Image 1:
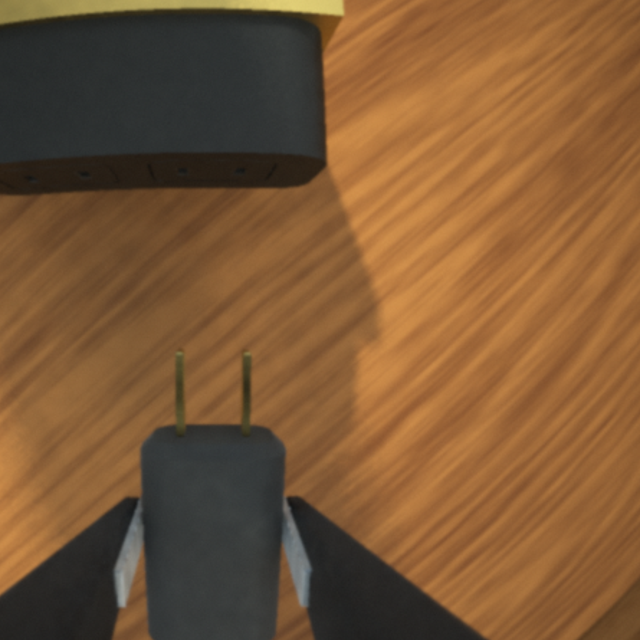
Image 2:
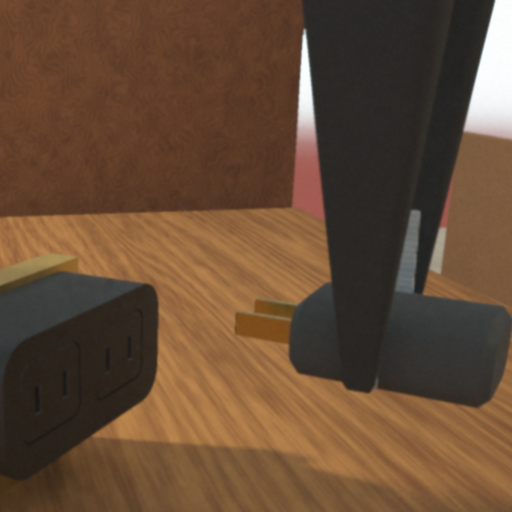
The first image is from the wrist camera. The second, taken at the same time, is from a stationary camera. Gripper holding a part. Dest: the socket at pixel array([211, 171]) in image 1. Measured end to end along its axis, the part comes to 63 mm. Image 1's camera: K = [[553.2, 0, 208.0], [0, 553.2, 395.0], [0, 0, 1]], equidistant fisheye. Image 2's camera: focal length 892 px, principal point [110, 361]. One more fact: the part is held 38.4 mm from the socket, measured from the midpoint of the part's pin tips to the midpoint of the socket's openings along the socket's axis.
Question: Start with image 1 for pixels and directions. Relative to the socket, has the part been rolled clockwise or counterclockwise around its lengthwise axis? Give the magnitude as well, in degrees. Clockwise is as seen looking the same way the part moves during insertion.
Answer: 1° counterclockwise
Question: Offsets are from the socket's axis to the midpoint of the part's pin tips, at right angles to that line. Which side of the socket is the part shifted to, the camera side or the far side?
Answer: The camera side, 18 mm.
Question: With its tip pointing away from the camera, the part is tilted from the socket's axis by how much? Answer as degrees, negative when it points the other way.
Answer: 0
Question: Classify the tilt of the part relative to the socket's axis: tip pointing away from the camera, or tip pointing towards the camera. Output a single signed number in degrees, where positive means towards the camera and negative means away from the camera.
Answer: 0
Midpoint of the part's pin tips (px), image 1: [213, 350]
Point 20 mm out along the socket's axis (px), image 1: [212, 259]
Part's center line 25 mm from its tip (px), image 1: [212, 474]
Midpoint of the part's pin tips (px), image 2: [245, 315]
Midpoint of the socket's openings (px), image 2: [119, 353]
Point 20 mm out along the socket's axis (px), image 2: [181, 365]
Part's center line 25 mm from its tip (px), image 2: [338, 331]
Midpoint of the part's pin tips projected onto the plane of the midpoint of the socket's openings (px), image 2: [119, 295]
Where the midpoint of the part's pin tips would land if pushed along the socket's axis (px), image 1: [212, 152]
